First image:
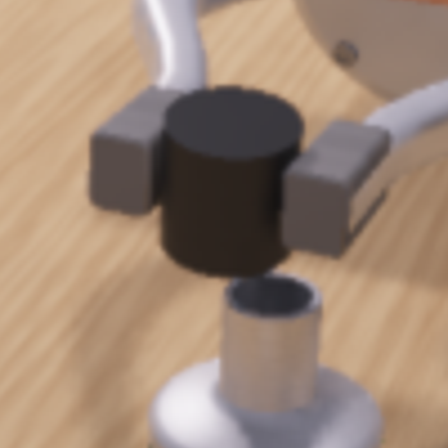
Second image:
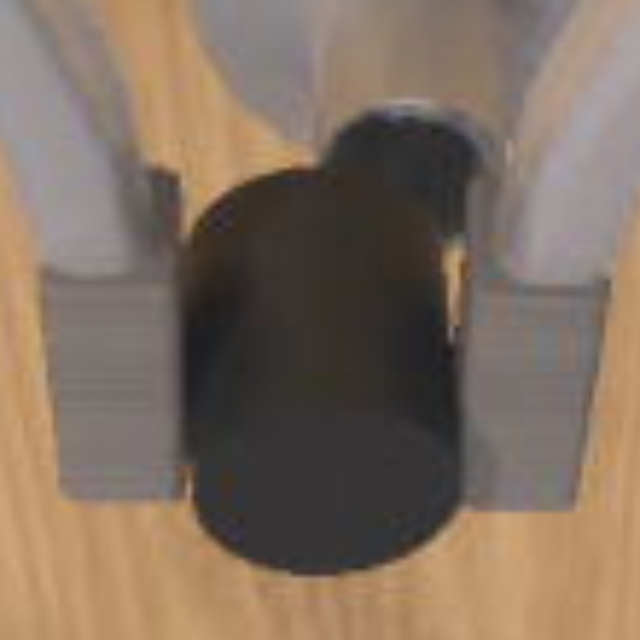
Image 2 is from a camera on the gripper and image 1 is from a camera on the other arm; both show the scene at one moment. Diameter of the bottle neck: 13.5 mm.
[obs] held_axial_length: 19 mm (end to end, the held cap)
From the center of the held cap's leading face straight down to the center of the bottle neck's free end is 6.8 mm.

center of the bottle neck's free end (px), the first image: [272, 294]
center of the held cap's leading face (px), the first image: [226, 240]
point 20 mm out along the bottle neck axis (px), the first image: [279, 160]
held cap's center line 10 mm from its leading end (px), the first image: [230, 178]
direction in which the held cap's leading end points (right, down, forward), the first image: [0.01, 0.90, 0.44]
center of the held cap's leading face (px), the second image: [312, 260]
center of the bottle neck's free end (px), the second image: [409, 185]
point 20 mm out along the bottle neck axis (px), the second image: [413, 408]
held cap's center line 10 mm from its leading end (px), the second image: [320, 384]
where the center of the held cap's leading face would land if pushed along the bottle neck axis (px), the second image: [312, 187]
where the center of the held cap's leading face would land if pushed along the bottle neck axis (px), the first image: [225, 285]

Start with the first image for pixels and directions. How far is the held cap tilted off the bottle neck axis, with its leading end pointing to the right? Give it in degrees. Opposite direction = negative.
-1.0

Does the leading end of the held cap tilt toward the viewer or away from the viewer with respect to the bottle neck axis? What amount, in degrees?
7.0° away

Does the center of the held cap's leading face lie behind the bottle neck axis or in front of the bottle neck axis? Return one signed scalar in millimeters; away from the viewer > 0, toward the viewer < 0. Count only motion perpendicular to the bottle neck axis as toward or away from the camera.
+2.0

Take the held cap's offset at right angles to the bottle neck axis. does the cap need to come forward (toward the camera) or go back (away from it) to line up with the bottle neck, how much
forward, 2.0 mm

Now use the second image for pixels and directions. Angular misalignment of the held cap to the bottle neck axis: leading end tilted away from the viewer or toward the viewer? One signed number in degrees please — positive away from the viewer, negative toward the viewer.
-6.4

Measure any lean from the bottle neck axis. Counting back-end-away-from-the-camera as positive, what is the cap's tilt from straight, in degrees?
6.4 degrees
